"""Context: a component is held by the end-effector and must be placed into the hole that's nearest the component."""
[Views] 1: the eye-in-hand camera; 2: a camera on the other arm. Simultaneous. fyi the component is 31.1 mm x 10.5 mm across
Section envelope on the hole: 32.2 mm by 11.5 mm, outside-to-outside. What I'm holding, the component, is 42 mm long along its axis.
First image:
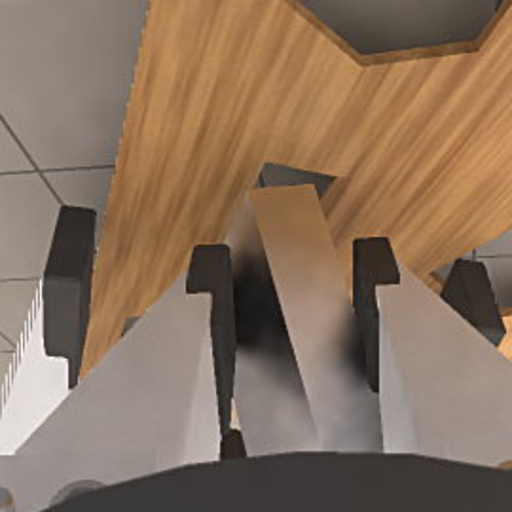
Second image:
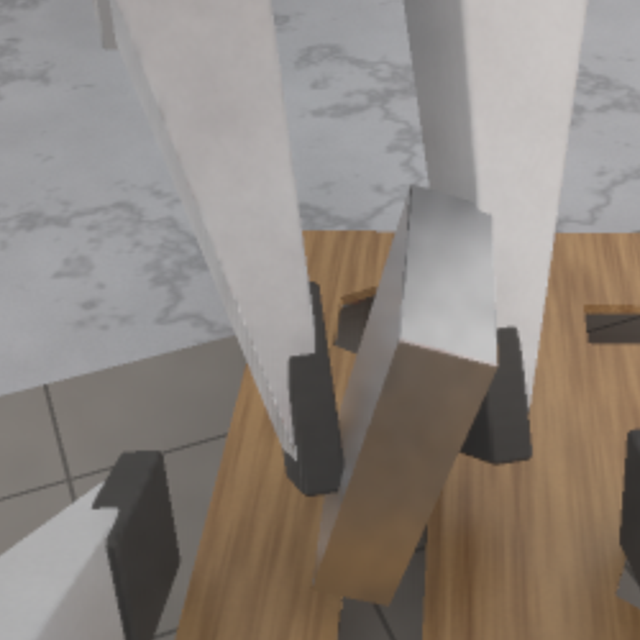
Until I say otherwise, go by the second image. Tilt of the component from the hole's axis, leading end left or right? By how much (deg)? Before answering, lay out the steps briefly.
Leading end at (358, 512)
30 mm back along its center line: (419, 350)
If it were straight, that would be at (344, 341)
The difference has a component of 74.1 px right
At about 8.36 px/mm, that's 74.1 / 8.36 = 8.9 mm
Its tail end leans asin(8.9 / 30) = 17° that way, so its leading end points left
Answer: Left, 17°

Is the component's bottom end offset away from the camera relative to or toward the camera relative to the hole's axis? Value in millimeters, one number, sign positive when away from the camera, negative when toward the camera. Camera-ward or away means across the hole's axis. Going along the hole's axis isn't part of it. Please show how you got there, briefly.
The second image: leading end at (358, 512), hole at (385, 554)
The first image: leading end at (254, 238), hole at (272, 226)
Let g be the gap along the axis, d the offset away from the second image's camera, and s the offset to the right in the second image
s ≈ -3.4 mm
In the second image it looks 6.2 mm out along the axis: 0.64 g + 0.76 d + 0.01 s = 6.2
In the first image it looks 1.9 mm out along the axis: 0.85 g - 0.52 d + 0.07 s = 1.9
Solving: g = 5.0 mm, d = 4.0 mm
Answer: +4.0

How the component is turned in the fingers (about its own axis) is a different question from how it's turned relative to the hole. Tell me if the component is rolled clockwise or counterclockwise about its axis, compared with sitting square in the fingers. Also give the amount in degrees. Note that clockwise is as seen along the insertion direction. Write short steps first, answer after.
Across its leading end, its midline runs from (323, 504) to (394, 520)
Square in the fingers, that would run from (323, 513) to (393, 511)
So it's rolled about 18° clockwise
Answer: Clockwise, 18°

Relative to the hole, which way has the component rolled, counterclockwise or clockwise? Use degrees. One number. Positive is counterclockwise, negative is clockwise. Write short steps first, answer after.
Across its leading end, its midline runs from (323, 504) to (394, 520)
Matched to the hole, that would run from (323, 503) to (394, 520)
So it's rolled about 1° counterclockwise
Answer: +1

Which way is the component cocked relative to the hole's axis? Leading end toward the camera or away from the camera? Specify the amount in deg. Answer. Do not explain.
Away, 2°

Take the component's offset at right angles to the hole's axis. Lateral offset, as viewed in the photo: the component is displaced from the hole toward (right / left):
Left
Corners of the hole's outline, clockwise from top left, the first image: (265, 167), (336, 181), (277, 275), (218, 264)
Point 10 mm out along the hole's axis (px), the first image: (270, 278)
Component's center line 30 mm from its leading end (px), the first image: (303, 412)
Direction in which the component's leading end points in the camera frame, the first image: [-0.27, -0.90, 0.36]
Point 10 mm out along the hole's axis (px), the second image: (383, 507)
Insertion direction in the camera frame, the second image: [0.02, 0.68, 0.74]
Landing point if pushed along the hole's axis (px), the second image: (360, 535)
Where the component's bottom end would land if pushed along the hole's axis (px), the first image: (255, 212)

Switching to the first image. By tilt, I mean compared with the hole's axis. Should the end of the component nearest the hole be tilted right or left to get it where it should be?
right
